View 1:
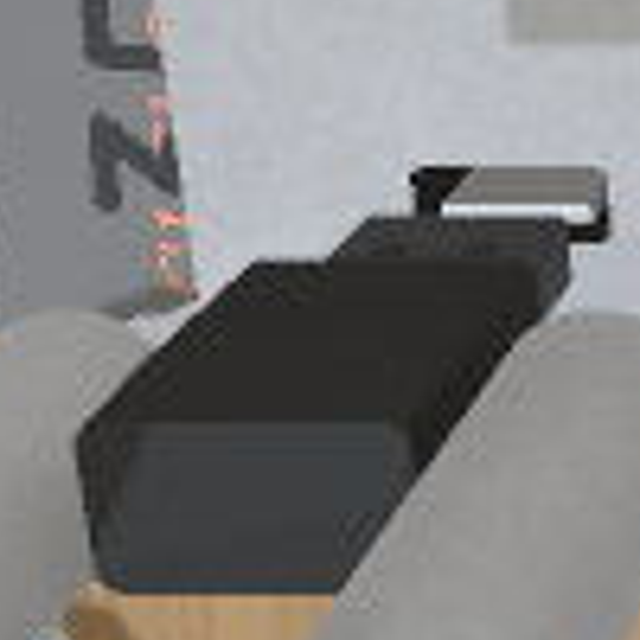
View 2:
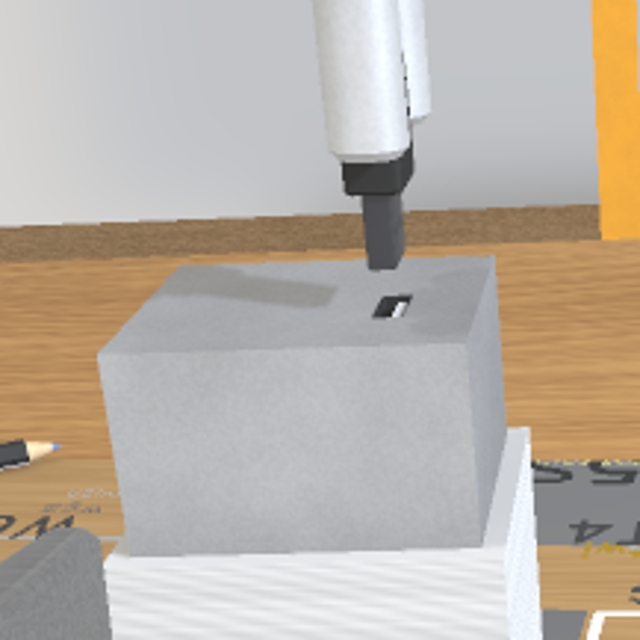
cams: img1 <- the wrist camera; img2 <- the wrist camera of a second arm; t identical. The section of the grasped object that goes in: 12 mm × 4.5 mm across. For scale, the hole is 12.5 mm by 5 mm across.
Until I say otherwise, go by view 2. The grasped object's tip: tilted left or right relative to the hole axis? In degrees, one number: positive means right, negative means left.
0
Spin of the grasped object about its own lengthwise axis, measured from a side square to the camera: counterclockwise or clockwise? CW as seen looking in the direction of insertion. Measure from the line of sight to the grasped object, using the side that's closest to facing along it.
Clockwise
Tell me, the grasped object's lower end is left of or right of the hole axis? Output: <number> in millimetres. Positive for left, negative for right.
0.1
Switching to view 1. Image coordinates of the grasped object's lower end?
[471, 248]
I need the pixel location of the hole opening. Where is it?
[511, 204]
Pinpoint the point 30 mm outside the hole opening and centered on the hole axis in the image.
[330, 421]
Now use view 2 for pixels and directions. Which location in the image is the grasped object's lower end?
[387, 260]
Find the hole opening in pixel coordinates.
[392, 306]
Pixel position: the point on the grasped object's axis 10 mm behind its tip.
[381, 197]
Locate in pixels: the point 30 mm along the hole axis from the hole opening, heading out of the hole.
[374, 116]
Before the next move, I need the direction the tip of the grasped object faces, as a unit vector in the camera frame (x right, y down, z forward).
[0.04, 0.91, 0.41]
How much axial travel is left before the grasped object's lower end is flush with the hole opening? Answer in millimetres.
7.5 mm
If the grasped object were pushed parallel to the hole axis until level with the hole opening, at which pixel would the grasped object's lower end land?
[391, 306]
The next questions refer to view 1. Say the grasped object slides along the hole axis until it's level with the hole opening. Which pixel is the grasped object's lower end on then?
[508, 203]
